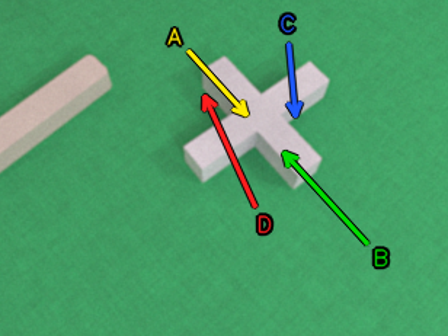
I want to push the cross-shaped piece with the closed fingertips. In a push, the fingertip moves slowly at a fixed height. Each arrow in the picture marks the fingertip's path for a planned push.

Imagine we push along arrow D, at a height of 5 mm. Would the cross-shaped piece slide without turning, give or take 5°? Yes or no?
No
